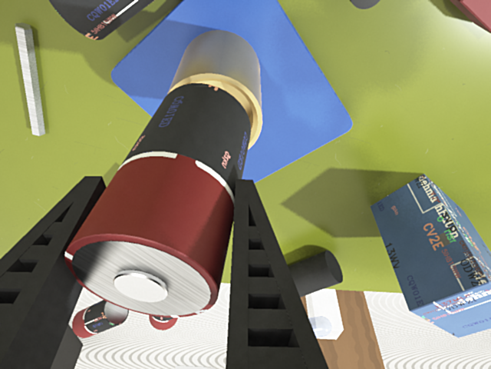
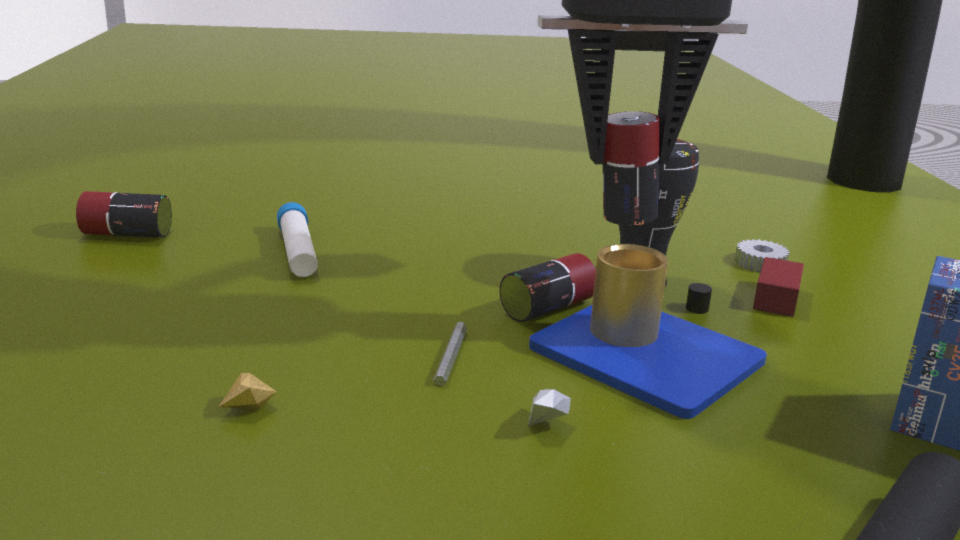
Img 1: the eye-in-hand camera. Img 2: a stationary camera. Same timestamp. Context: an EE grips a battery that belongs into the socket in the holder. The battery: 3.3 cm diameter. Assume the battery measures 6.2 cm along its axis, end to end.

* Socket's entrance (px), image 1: (212, 121)
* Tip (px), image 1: (204, 126)
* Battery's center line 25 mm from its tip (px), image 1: (186, 173)
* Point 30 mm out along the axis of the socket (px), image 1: (205, 166)
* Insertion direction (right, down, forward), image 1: [0.01, -0.69, 0.73]
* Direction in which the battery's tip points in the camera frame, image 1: [0.13, -0.68, 0.72]
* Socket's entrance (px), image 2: (632, 257)
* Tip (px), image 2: (630, 215)
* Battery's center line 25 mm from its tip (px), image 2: (630, 176)
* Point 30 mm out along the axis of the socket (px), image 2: (638, 210)
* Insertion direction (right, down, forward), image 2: [-0.04, 0.92, 0.39]
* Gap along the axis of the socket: 22.3 mm
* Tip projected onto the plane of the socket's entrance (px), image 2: (626, 249)
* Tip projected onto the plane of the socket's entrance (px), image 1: (210, 96)

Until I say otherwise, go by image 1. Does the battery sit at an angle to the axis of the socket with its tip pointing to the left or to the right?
Right

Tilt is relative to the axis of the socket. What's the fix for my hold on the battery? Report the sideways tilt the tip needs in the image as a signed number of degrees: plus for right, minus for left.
-6°

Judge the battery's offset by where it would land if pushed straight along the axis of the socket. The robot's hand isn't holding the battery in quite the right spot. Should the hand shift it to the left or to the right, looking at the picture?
It should shift it to the right.

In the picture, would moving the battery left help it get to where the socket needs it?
No

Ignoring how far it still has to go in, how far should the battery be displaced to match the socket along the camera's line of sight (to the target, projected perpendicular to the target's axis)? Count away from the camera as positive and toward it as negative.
+11.6 mm

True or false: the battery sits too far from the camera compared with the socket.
False

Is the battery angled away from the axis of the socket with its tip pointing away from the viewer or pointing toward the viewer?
Toward

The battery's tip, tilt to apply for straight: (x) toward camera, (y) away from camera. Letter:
y

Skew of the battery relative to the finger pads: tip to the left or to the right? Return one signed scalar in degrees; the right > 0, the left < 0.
7

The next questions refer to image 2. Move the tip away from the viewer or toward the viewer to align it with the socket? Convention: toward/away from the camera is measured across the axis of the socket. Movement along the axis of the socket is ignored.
Toward

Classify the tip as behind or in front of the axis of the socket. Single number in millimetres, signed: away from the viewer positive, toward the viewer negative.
11.1
